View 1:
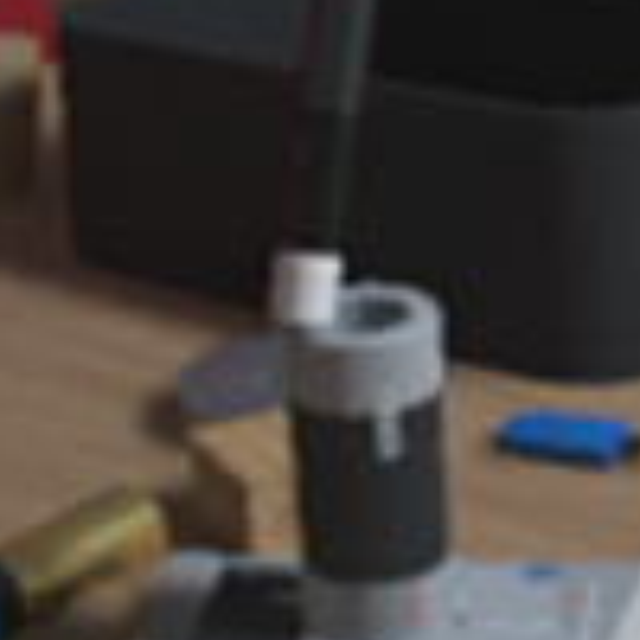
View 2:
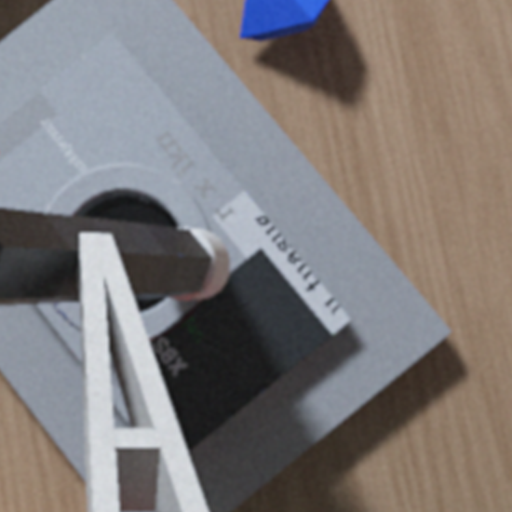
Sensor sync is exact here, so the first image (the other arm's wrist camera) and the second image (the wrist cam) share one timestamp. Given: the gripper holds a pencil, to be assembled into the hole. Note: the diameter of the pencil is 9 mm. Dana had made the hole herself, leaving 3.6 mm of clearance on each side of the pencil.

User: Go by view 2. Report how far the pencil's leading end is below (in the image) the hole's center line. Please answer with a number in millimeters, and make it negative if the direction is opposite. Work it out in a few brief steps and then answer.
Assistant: Leading end at (198, 264), hole at (123, 252)
Gap along the axis ≈ 1.0 mm
Pushed straight in, it lands at (198, 264)
Its miss has a component of 12.1 px toward the bottom of the picture
Scale that way ≈ 7.73 px/mm
Offset = 12.1 / 7.73 = 1.6 mm
=> 1.6

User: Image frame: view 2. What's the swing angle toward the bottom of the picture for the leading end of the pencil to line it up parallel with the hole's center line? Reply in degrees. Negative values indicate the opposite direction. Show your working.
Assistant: Leading end at (198, 264)
50 mm back along its center line: (76, 260)
If it were straight, that would be at (203, 253)
The difference has a component of 5.6 px toward the bottom of the picture
At about 10.23 px/mm, that's 5.6 / 10.23 = 0.5 mm
Its tail end leans asin(0.5 / 50) = 1° that way, so its leading end points toward the top of the picture
=> 1

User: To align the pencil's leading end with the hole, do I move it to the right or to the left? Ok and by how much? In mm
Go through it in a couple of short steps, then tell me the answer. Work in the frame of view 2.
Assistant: Leading end at (198, 264), hole at (123, 252)
Gap along the axis ≈ 1.0 mm
Pushed straight in, it lands at (198, 264)
Its miss has a component of 74.1 px to the right
Scale that way ≈ 7.69 px/mm
Offset = 74.1 / 7.69 = 9.6 mm
=> left, 9.6 mm

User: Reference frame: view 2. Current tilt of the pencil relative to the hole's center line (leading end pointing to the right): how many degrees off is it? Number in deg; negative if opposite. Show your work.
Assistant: Leading end at (198, 264)
50 mm back along its center line: (76, 260)
If it were straight, that would be at (203, 253)
The difference has a component of 127.8 px to the left
At about 10.16 px/mm, that's 127.8 / 10.16 = 12.6 mm
Its tail end leans asin(12.6 / 50) = 15° that way, so its leading end points to the right
=> 15
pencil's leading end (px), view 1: (300, 322)
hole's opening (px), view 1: (357, 313)
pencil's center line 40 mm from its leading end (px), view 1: (336, 45)
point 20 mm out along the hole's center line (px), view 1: (349, 182)
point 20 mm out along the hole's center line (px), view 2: (117, 247)
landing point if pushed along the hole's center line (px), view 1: (301, 329)

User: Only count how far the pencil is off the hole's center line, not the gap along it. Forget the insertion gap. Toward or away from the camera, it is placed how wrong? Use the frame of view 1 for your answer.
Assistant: Too much toward the camera

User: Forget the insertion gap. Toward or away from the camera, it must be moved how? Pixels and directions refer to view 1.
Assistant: Away from the camera
